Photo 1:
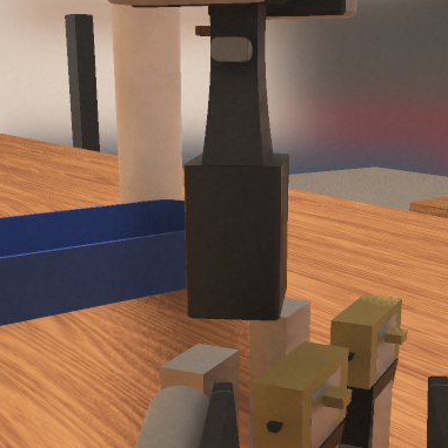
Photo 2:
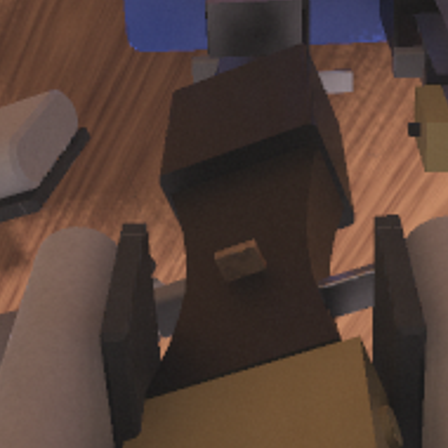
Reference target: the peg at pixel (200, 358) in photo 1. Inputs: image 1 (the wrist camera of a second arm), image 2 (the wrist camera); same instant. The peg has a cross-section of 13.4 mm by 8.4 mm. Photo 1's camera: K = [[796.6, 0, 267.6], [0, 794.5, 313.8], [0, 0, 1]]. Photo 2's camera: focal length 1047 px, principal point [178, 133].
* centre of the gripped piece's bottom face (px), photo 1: [239, 302]
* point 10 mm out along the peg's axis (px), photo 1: [199, 303]
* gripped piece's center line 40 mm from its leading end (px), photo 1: [239, 50]
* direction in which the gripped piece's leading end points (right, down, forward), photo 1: [-0.01, 0.96, 0.29]
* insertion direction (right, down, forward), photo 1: [-0.01, 0.96, 0.29]
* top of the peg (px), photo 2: [254, 28]
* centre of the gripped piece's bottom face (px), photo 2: [256, 111]
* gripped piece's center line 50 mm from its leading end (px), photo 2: [258, 343]
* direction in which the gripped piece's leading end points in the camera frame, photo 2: [0.06, -0.46, 0.89]
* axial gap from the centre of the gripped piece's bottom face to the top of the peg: 11 mm
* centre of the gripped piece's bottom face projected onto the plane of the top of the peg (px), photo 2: [256, 78]
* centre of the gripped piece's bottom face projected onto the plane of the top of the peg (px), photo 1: [240, 365]
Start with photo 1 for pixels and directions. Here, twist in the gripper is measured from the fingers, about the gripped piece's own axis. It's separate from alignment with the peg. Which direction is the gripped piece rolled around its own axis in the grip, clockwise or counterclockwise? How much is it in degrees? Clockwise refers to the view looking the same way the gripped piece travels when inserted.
counterclockwise, 19.6 degrees
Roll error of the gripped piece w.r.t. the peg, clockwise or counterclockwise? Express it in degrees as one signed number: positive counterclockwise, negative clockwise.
19.6
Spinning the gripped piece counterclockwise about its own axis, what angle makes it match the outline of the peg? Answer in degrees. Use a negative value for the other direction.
-19.6
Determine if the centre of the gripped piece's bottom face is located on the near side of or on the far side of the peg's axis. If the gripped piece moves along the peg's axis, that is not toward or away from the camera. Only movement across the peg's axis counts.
near side
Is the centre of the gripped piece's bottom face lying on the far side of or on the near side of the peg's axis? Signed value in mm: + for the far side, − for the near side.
-4
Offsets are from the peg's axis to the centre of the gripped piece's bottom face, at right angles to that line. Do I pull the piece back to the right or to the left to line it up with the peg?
left
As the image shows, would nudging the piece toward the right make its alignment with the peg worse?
Yes
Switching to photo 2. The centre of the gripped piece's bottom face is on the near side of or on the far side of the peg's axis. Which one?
far side
